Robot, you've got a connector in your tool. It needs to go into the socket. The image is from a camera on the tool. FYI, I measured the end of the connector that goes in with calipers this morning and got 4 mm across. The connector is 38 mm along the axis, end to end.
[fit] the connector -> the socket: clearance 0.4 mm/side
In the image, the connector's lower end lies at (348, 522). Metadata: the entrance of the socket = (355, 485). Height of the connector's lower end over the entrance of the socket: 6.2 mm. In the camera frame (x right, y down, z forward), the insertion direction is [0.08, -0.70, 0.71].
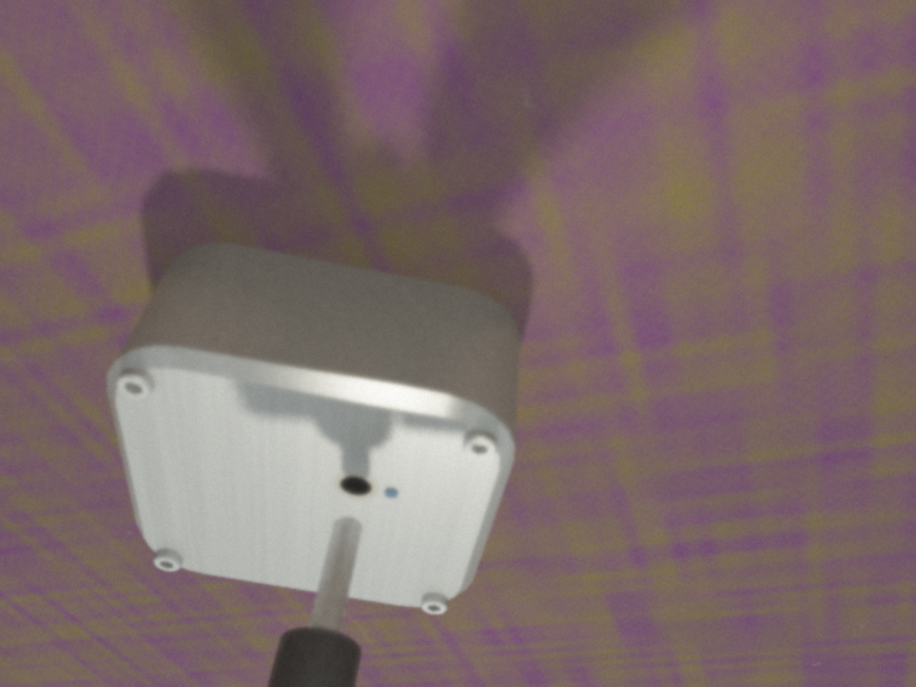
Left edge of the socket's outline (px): (339, 482)
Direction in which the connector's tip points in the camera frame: [0.08, -0.69, 0.72]
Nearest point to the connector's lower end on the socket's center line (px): (347, 522)
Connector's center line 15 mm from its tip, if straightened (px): (325, 624)
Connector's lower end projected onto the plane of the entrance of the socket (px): (357, 485)

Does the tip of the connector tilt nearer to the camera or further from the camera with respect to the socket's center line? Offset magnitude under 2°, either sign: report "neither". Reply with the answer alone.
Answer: neither
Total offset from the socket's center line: 0 mm
